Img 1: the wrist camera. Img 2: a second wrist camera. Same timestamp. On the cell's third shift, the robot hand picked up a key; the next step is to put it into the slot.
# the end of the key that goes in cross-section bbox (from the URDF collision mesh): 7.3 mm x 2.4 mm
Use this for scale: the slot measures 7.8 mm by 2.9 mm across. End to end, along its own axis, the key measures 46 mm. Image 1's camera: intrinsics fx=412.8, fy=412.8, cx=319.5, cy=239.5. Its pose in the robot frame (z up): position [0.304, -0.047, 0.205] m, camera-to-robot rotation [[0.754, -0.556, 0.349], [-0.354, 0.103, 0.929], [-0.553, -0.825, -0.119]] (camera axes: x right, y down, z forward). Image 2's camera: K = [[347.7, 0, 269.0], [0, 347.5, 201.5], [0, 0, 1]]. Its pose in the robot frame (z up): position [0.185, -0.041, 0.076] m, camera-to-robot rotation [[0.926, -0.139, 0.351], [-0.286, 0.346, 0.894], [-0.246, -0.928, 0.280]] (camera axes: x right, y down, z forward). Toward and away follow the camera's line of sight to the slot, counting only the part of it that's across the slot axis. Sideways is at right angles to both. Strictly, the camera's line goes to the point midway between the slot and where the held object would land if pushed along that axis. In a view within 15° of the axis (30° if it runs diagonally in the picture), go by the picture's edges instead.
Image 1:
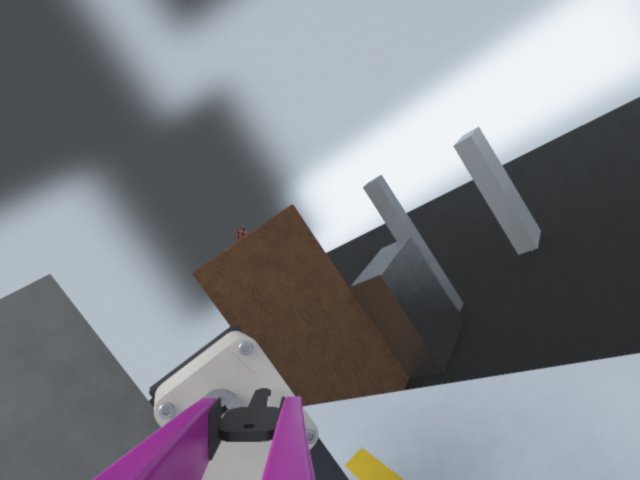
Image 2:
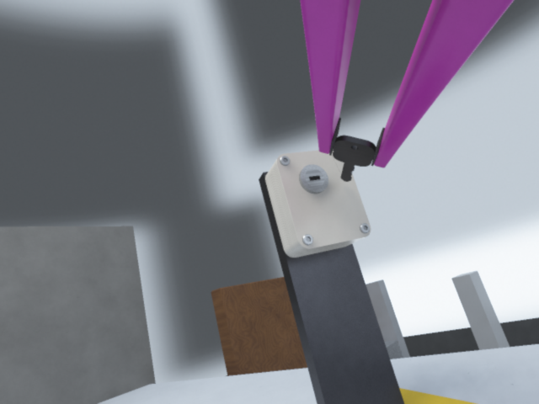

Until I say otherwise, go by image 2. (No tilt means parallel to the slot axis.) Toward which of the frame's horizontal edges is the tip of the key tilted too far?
Toward the bottom edge
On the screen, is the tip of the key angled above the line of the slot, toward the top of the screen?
No
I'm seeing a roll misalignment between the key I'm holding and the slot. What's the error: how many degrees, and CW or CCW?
34° CW
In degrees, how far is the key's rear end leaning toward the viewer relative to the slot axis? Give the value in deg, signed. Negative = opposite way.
14
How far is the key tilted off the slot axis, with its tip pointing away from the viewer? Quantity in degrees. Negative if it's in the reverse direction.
14
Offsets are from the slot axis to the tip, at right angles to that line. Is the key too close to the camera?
No.
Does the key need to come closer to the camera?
Yes.
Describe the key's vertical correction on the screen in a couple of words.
Move it up
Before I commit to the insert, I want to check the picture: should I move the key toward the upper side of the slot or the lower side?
Move it toward the upper side in the picture.
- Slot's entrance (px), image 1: x=219, y=413
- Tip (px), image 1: x=264, y=390
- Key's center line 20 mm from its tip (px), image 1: x=257, y=407
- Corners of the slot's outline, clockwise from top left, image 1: x=209, y=416, x=224, y=404, x=228, y=409, x=213, y=422
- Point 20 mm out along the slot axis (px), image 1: x=225, y=427
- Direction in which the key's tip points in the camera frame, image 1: [0.00, 0.02, 1.00]
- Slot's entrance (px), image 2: x=314, y=178
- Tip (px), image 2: x=345, y=179
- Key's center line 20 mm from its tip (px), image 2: x=350, y=164
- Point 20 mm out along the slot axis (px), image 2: x=328, y=164
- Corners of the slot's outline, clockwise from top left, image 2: x=308, y=176, x=319, y=175, x=320, y=179, x=309, y=180
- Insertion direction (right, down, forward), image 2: [-0.29, 0.35, 0.89]
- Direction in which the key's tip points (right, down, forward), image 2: [0.08, 0.40, 0.91]
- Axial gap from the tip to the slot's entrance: 2 mm
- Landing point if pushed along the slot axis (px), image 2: x=344, y=181
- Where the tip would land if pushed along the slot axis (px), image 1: x=263, y=389
